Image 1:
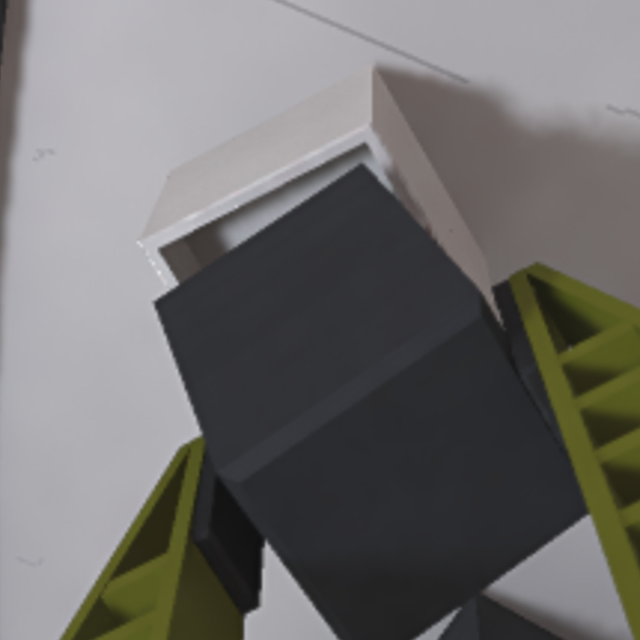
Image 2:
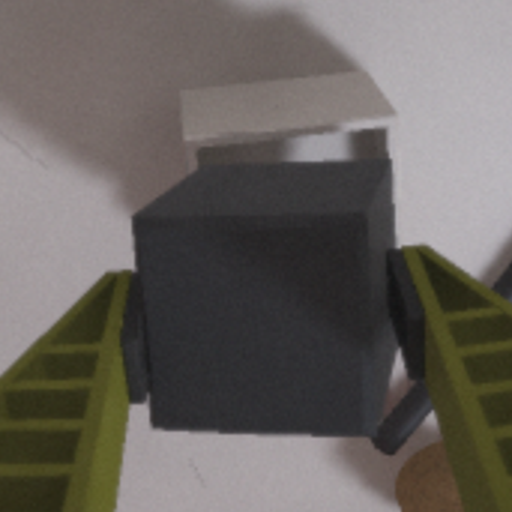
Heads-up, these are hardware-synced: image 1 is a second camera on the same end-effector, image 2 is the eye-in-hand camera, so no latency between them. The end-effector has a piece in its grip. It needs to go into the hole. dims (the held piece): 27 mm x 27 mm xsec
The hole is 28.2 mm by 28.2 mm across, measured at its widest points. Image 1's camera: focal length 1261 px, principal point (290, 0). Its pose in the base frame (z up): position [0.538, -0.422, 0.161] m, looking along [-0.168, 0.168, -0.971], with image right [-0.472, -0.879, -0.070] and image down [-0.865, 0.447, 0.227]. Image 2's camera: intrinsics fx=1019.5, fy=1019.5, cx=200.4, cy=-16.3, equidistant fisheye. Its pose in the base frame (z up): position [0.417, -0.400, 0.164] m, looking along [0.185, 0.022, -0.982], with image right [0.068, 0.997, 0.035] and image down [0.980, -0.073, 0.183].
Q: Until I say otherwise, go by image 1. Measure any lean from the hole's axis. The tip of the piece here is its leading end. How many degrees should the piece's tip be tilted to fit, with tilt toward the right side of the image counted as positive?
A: 20°
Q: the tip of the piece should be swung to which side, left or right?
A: right
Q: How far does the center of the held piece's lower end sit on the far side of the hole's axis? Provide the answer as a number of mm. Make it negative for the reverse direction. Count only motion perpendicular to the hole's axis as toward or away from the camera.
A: -0.9
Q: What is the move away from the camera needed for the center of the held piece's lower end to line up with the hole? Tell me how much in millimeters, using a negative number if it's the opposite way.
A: 0.9
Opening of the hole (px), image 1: (319, 294)
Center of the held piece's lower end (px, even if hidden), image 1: (314, 316)
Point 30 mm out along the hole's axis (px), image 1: (304, 437)
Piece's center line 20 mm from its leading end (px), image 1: (374, 412)
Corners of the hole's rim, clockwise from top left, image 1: (157, 249), (365, 141), (482, 340), (276, 438)
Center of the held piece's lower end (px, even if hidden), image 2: (303, 251)
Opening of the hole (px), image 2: (298, 225)
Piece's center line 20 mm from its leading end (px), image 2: (275, 295)
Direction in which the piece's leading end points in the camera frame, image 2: [0.27, -0.02, 0.96]
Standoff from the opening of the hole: 7.3 mm
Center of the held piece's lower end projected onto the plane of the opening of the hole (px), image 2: (297, 231)
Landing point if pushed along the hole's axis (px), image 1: (317, 287)
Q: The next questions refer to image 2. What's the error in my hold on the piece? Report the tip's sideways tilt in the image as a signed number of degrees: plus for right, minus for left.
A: 14°
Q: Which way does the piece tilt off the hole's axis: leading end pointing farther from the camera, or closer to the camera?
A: Farther
